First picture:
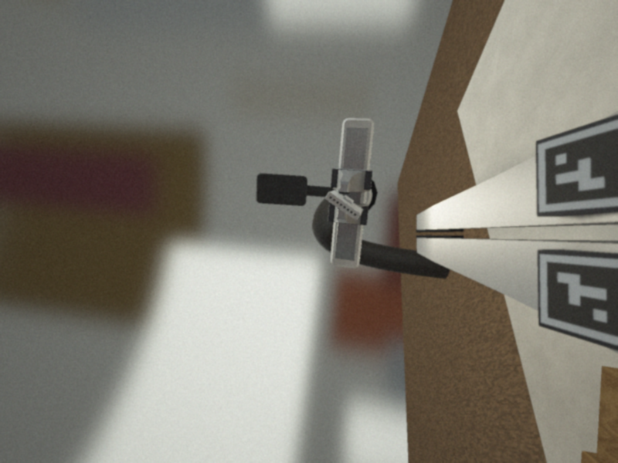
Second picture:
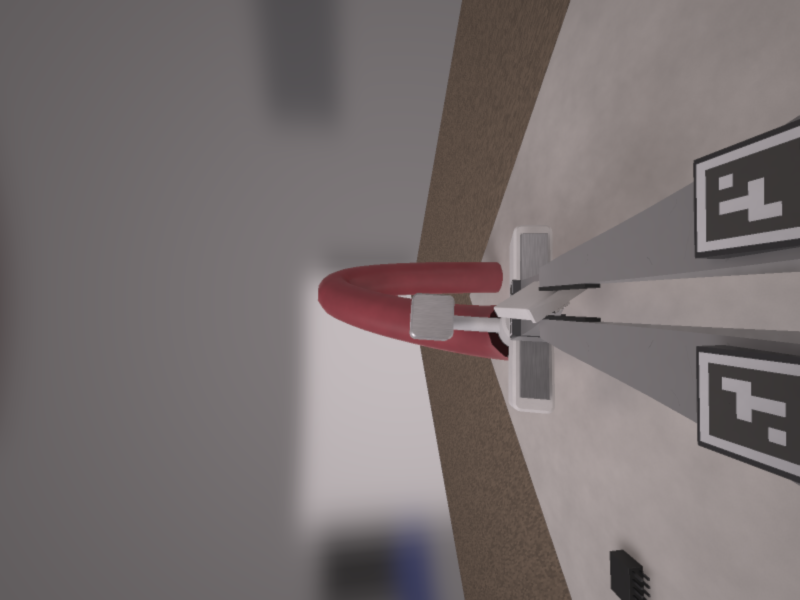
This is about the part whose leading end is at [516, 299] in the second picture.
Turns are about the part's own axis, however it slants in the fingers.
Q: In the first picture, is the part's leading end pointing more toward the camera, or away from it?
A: toward
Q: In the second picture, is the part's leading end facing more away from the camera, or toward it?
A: away
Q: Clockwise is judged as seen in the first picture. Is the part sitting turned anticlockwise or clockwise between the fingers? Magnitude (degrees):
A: clockwise, 30°
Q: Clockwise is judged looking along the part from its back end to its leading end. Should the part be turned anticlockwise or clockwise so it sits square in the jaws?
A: clockwise
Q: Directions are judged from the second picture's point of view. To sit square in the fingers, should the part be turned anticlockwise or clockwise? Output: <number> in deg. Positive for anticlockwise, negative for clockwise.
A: -30
